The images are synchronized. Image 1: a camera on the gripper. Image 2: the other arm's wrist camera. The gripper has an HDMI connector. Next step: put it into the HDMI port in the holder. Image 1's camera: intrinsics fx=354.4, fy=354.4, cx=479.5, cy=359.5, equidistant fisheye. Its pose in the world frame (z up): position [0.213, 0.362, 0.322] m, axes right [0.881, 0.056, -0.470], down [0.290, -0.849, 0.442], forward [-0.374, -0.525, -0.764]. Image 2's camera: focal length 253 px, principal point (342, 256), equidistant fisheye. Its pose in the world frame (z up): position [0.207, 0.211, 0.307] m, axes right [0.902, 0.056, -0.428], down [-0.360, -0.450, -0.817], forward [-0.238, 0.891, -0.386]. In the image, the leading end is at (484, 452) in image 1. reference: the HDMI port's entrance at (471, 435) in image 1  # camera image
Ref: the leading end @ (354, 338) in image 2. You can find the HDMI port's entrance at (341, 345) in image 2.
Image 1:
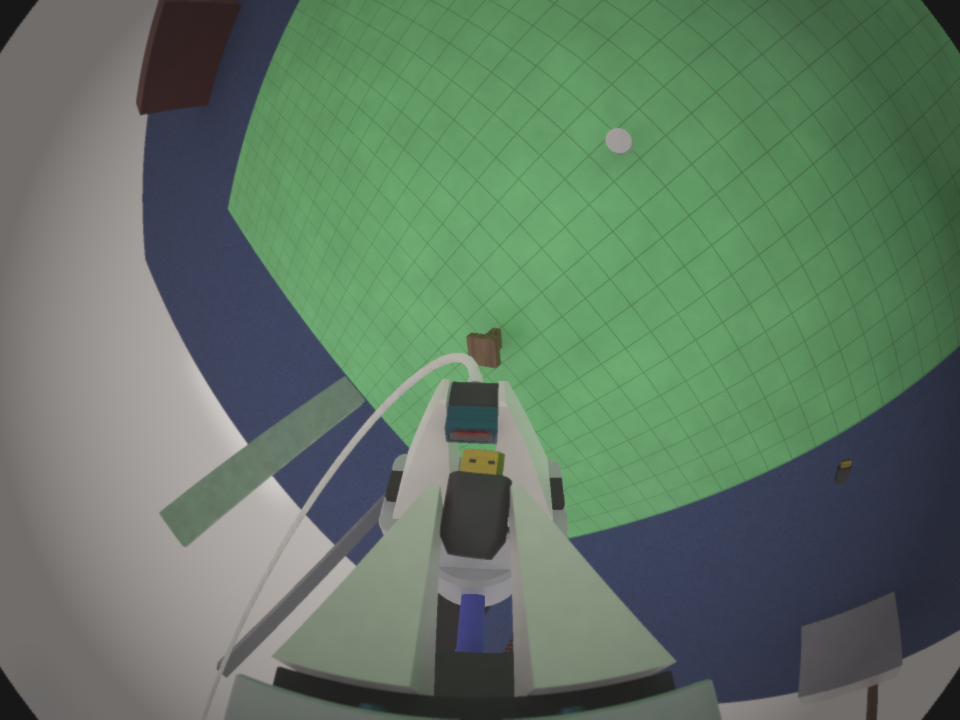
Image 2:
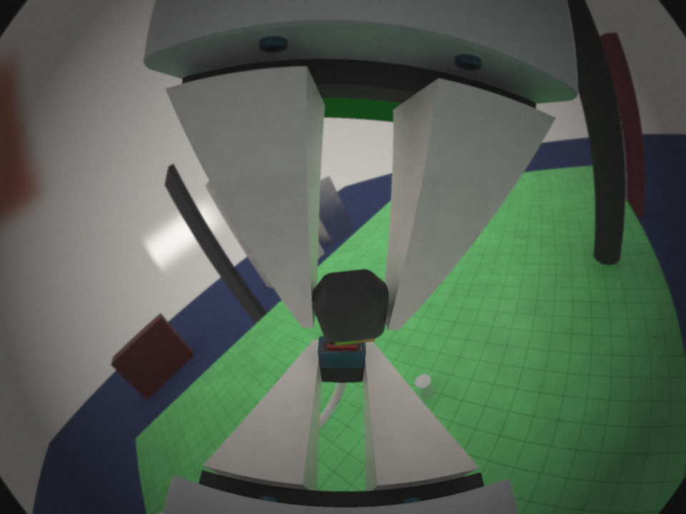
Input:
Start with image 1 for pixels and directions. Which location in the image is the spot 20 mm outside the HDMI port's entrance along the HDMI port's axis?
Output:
(466, 485)
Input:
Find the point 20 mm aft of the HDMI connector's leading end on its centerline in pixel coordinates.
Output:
(476, 510)
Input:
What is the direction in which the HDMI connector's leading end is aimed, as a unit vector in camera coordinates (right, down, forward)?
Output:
[0.13, -0.80, 0.59]
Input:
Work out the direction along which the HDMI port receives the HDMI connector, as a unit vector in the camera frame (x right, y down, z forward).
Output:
[0.05, -0.62, 0.78]
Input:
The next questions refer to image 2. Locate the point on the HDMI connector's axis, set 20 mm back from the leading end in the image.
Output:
(351, 311)
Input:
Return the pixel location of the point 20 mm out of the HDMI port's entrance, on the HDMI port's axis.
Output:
(341, 308)
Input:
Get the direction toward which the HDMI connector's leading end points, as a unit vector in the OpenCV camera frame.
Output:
[0.09, 0.66, 0.75]
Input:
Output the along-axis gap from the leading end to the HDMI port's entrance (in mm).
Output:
6 mm
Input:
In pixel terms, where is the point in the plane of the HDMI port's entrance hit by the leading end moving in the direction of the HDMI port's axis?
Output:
(354, 347)
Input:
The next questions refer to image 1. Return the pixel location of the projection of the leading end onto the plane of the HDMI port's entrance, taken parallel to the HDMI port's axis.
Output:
(484, 438)
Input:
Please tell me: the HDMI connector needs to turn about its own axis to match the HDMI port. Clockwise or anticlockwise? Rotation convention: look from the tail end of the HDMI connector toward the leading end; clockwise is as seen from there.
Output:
clockwise
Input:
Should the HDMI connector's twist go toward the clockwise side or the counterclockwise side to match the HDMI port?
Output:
clockwise
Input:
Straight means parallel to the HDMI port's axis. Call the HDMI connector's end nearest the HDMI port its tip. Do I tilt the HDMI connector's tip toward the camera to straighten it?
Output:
No.
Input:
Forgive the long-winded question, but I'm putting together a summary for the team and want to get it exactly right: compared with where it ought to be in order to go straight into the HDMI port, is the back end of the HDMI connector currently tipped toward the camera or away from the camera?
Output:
Away
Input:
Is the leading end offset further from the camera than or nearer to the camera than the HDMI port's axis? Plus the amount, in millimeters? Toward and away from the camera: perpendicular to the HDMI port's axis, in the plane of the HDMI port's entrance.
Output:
further, 1 mm
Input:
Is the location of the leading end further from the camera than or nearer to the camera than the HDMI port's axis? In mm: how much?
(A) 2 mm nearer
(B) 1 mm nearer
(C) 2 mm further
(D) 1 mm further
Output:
D
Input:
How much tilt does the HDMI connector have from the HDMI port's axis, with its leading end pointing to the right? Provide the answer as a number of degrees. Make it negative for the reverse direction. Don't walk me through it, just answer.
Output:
4
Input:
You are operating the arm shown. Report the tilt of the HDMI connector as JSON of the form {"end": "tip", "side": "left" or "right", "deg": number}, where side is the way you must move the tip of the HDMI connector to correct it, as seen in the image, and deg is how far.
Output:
{"end": "tip", "side": "left", "deg": 4}
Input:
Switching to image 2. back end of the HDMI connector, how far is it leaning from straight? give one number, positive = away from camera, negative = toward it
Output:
-15°
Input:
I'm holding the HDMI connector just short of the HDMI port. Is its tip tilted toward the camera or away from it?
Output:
Away from the camera.
